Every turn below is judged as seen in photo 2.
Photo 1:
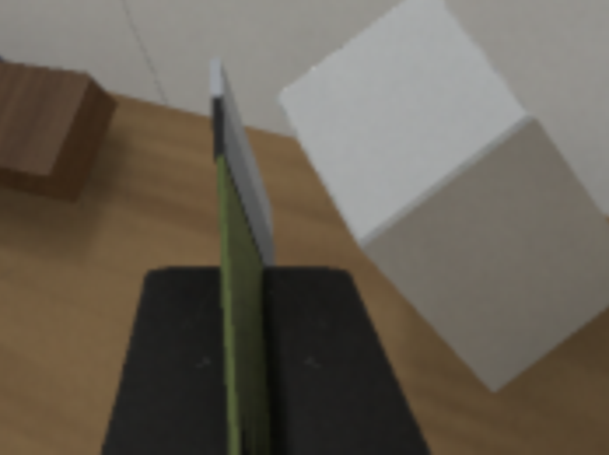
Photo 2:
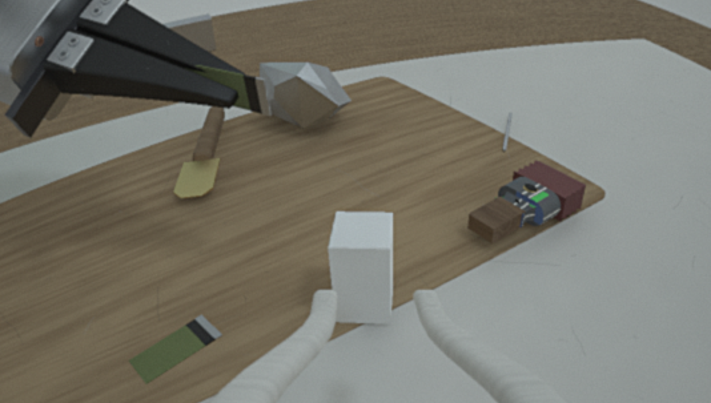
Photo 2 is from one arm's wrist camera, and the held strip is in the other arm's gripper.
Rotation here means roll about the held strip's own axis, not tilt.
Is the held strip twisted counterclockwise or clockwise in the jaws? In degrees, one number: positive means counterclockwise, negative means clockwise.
-15
